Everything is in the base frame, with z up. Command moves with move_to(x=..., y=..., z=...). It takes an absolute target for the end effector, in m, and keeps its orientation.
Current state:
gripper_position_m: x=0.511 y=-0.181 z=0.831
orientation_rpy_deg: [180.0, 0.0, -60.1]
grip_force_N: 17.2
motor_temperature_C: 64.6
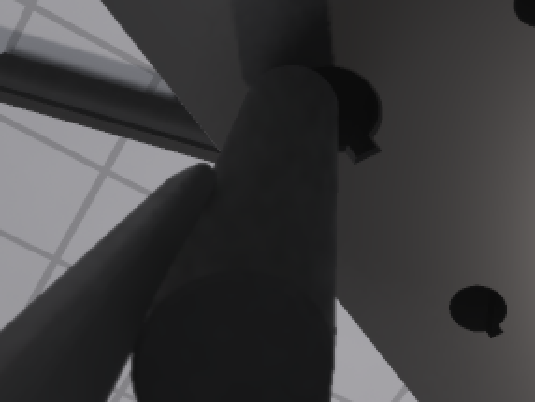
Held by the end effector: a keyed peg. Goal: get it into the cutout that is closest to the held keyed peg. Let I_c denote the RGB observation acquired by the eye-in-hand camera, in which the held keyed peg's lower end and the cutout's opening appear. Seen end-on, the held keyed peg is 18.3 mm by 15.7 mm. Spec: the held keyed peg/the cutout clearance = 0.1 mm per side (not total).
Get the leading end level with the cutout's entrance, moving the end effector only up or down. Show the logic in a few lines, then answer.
Now at x=0.511 y=-0.181 z=0.831
Move by x=0.000 y=0.000 z=-0.004
x: 0.511 + 0.000 = 0.511
y: -0.181 + 0.000 = -0.181
z: 0.831 - 0.004 = 0.827
So: move_to(x=0.511, y=-0.181, z=0.827)
